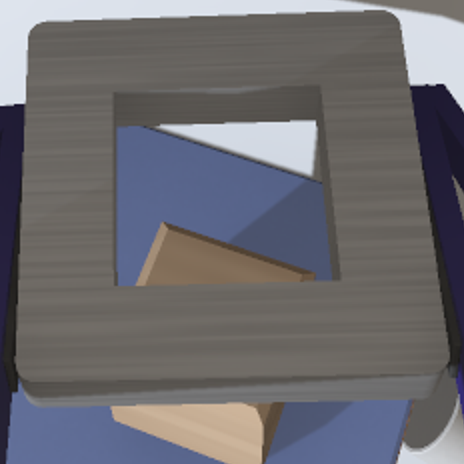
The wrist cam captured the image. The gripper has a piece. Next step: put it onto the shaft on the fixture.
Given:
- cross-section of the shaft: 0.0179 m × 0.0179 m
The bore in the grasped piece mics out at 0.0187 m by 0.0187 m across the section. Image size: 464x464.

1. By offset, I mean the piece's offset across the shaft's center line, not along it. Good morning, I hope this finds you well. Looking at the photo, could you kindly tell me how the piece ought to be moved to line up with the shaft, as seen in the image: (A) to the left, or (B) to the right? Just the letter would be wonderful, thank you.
A

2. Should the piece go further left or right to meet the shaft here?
left

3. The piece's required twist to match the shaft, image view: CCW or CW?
CW

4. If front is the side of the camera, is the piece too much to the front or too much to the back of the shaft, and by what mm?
Too much to the front, 0.9 mm.
